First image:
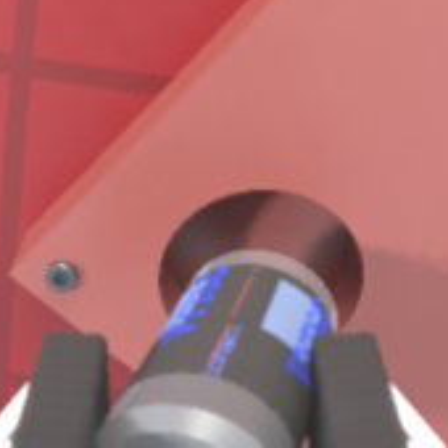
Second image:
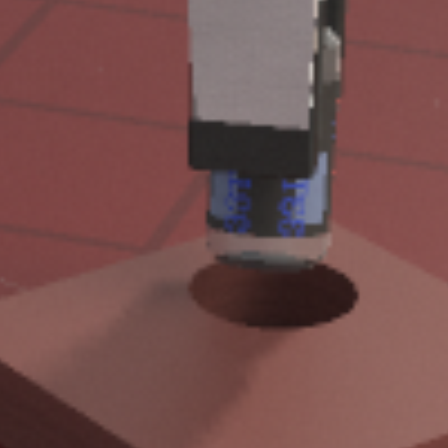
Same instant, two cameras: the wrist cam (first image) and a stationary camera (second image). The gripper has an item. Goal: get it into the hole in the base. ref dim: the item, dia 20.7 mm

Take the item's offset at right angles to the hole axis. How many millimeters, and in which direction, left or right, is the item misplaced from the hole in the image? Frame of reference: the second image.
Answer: 2 mm, left
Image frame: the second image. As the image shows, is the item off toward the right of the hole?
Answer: No
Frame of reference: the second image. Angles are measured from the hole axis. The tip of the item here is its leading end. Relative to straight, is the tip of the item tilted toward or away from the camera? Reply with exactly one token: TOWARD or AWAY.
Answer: TOWARD
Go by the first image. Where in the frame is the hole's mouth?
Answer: (261, 281)
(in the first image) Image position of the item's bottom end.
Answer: (263, 309)
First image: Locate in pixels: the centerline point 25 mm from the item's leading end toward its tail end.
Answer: (216, 413)
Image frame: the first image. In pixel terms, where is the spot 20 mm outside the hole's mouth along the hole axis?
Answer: (269, 354)
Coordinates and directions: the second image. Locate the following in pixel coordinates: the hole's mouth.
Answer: (273, 291)
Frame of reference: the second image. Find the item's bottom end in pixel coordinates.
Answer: (265, 261)
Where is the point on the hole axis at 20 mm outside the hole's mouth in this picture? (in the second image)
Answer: (279, 184)
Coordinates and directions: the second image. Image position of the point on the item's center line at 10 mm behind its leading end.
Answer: (269, 203)
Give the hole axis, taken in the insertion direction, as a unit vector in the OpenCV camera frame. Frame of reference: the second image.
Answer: [-0.02, 0.89, 0.46]
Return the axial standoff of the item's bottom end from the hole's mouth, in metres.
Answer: 0.005 m
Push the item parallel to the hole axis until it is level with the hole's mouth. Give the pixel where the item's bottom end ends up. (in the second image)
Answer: (264, 290)
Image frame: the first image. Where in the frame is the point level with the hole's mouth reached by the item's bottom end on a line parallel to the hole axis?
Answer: (261, 291)
